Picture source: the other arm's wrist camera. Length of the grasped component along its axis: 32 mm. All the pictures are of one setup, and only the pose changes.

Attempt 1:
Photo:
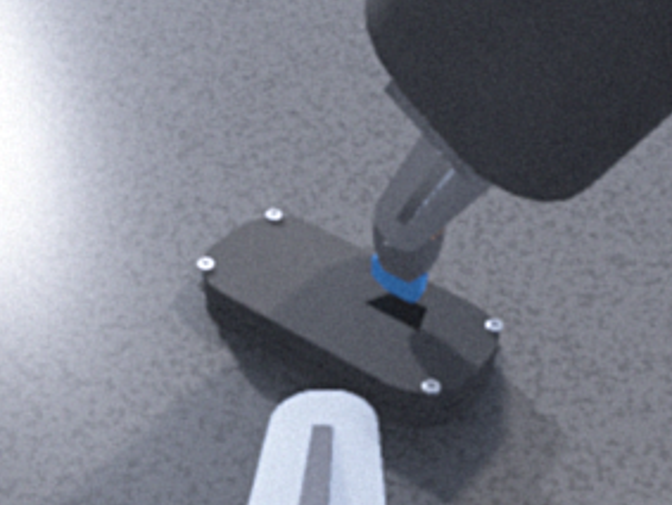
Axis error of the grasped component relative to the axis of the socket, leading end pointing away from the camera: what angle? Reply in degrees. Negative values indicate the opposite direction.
0
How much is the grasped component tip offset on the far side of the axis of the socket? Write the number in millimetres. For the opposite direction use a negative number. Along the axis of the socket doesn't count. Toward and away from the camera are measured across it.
0

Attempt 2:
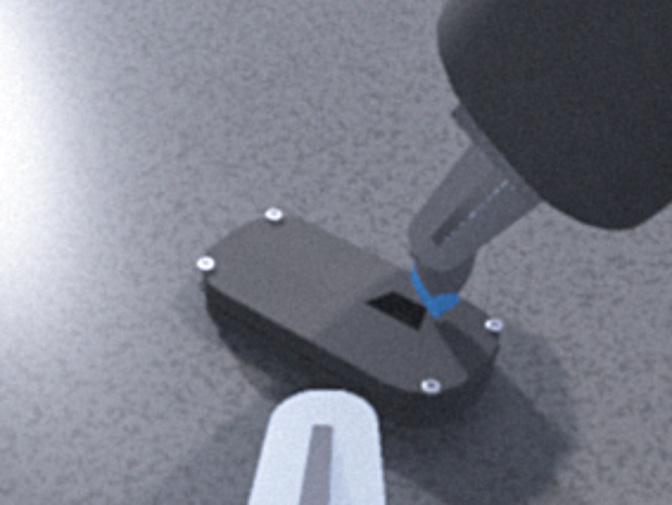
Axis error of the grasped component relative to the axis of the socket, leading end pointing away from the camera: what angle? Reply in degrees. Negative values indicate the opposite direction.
0
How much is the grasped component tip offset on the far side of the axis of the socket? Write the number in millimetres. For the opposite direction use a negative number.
-1

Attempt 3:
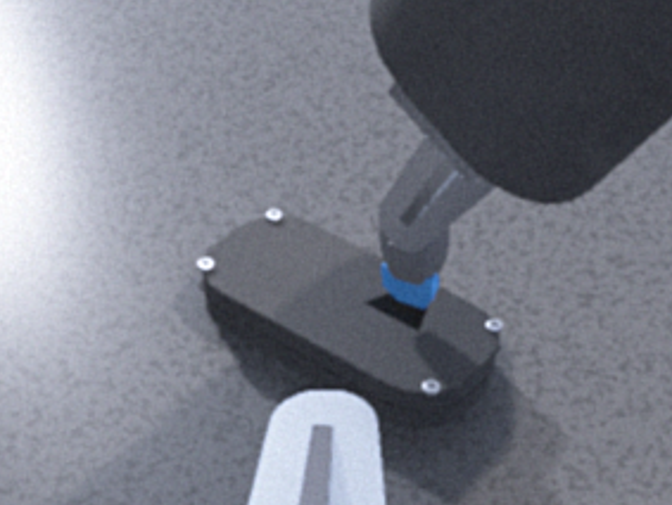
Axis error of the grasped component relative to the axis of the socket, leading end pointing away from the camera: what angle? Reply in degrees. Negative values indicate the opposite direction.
-10
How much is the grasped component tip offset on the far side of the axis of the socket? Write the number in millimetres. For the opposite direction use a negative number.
-3

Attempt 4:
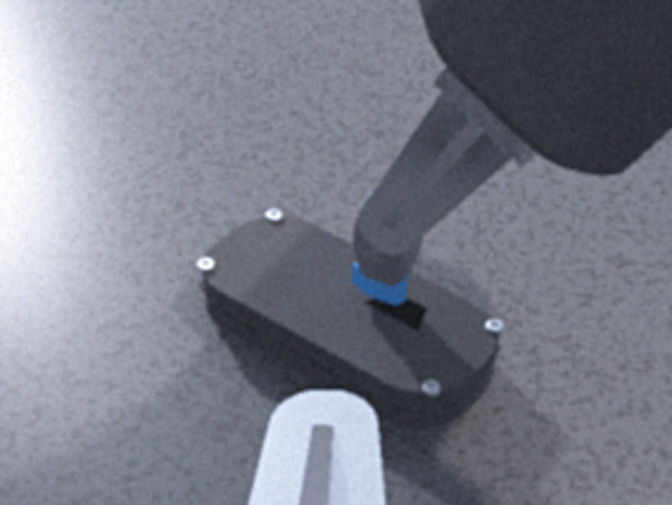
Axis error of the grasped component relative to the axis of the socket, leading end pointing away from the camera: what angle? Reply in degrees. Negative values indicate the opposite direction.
0
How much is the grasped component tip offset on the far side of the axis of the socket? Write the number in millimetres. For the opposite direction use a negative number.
3

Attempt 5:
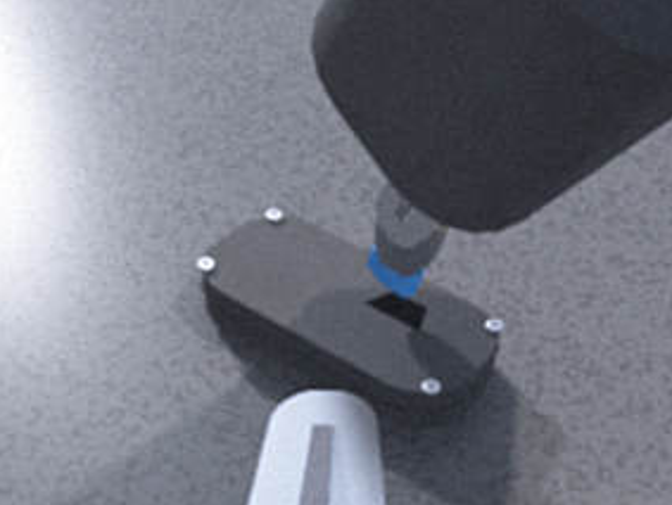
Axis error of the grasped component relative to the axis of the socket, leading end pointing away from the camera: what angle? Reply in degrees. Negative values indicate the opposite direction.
-1
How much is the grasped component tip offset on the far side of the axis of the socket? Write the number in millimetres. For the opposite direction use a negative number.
1

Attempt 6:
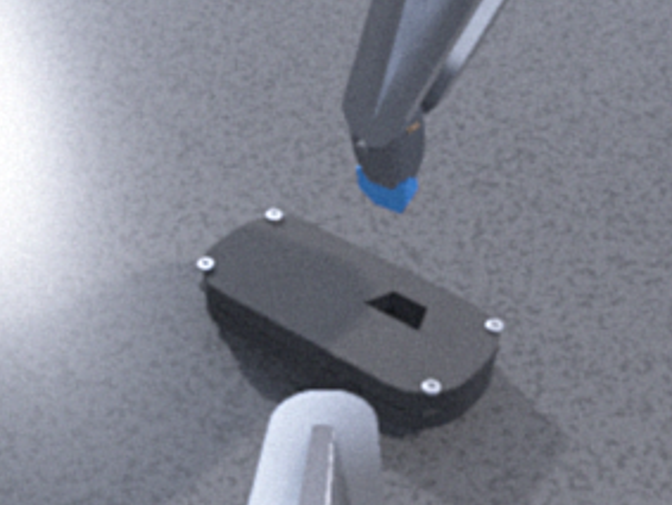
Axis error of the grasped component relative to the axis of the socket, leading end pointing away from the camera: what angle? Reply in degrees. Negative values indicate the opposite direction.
-4
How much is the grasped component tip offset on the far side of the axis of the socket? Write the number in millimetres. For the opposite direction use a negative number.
3

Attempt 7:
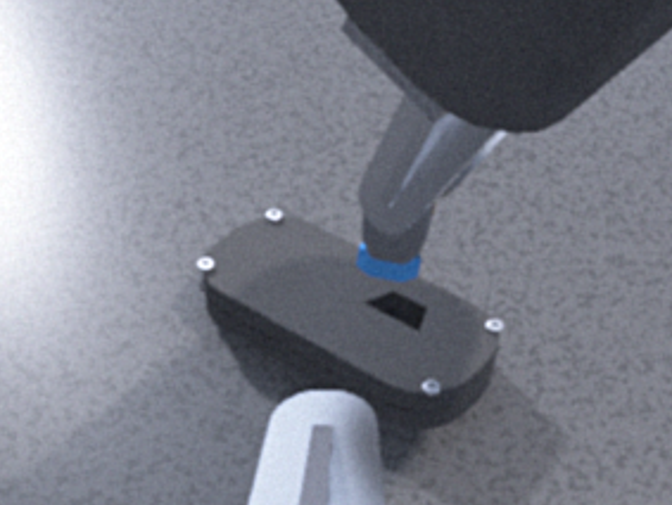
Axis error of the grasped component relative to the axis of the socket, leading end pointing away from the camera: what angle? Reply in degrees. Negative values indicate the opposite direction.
3
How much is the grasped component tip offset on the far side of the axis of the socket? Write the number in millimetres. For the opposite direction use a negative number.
-4

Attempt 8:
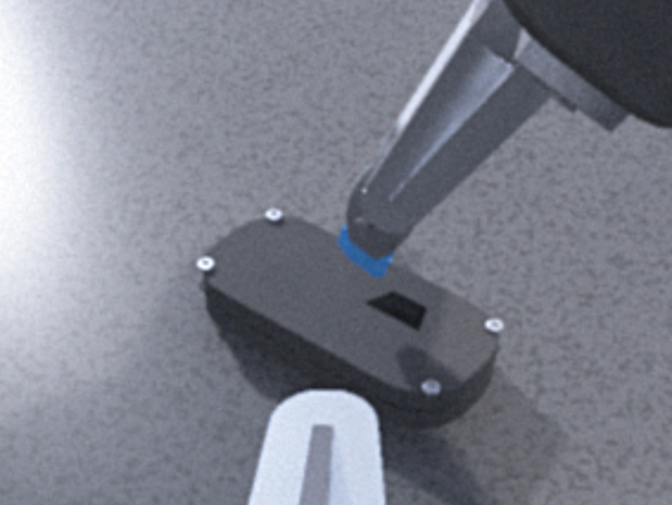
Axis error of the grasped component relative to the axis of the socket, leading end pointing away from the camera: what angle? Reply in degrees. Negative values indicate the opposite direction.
7
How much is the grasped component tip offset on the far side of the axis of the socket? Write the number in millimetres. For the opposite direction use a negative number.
4
